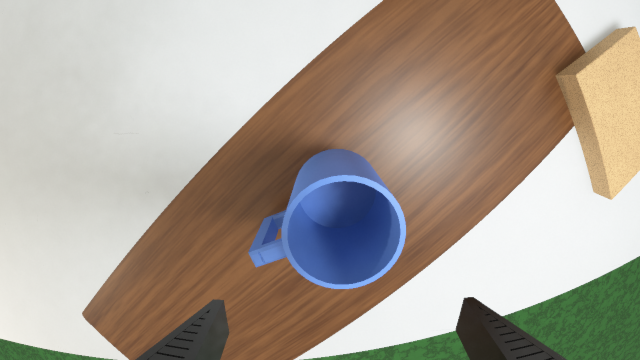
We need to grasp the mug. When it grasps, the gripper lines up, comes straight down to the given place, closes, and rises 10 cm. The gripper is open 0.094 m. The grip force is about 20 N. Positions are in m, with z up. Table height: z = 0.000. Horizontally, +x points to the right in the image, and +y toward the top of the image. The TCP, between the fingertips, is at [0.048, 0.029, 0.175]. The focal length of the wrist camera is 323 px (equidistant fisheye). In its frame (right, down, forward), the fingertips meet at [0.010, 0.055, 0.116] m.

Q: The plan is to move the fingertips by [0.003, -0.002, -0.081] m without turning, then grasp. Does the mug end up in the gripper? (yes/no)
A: yes
